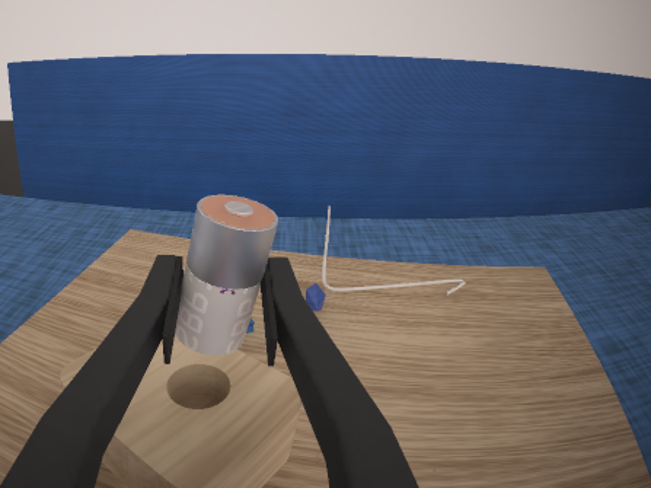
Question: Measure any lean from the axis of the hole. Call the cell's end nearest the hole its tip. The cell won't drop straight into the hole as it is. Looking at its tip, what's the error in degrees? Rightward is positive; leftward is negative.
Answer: -12°

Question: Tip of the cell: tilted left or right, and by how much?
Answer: Left by 12°

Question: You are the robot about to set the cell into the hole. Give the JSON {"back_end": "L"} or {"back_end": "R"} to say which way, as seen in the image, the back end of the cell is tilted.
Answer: {"back_end": "R"}

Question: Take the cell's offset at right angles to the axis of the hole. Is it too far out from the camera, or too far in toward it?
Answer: Too far in toward the camera, 7 mm.

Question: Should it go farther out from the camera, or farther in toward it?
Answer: Farther out from the camera, 7 mm.

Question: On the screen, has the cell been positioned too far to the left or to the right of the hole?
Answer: It has been positioned too far to the right.

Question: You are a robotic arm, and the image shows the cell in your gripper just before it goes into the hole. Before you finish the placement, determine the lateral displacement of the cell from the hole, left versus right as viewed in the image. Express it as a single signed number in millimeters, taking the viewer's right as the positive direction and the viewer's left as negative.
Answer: +5 mm

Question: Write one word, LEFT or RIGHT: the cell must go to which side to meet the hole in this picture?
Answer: LEFT
